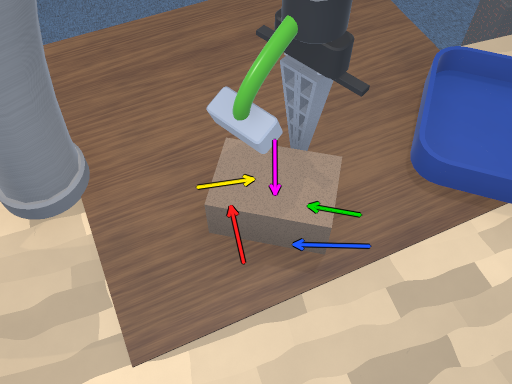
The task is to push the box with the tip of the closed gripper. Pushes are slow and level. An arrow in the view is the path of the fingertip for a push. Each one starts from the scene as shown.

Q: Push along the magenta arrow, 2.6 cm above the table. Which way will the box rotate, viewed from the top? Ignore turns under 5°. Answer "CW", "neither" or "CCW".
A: neither

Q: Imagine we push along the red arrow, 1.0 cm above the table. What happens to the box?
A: It slides, and turns clockwise by about 30° (seen from above).

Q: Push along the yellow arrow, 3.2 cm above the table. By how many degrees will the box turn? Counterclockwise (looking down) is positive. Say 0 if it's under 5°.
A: -15

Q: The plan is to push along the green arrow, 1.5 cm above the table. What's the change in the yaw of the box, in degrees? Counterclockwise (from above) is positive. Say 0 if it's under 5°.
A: 0
